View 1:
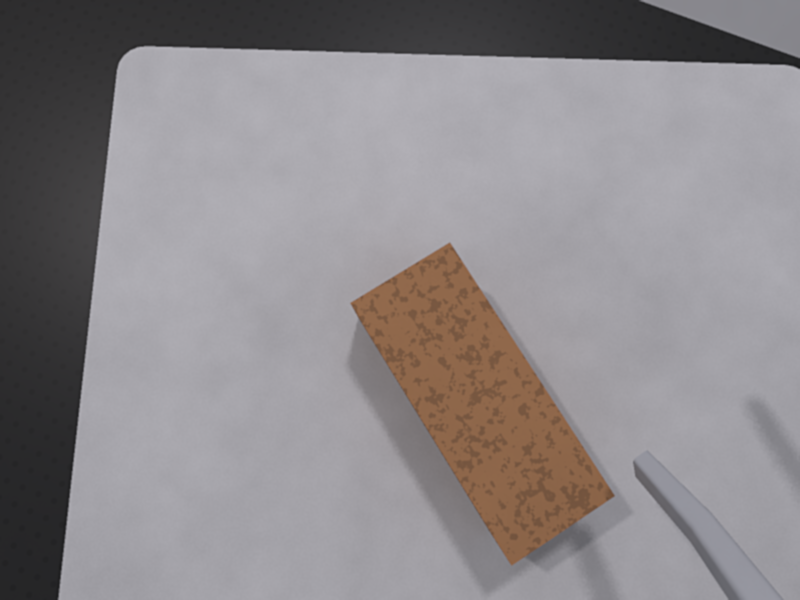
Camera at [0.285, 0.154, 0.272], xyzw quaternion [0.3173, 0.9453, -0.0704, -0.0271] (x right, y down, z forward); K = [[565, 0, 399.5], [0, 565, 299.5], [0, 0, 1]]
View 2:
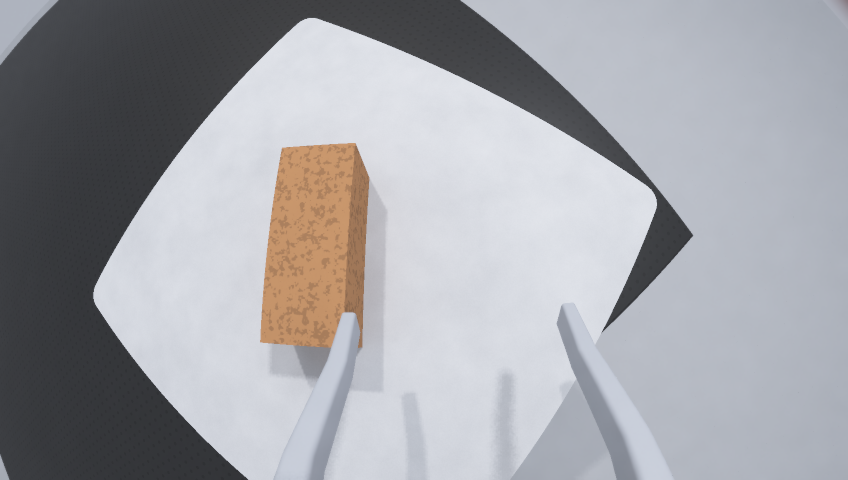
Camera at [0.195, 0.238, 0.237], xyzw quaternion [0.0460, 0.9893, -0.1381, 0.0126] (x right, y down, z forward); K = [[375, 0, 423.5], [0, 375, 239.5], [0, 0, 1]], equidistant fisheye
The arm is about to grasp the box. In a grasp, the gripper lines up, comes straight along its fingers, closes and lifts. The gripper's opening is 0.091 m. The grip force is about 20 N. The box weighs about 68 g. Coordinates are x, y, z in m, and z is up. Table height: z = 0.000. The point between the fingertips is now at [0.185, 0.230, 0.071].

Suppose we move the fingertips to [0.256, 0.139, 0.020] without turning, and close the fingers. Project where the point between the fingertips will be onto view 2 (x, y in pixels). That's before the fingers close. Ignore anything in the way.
[330, 192]

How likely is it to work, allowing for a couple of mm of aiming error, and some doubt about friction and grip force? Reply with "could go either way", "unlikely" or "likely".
likely
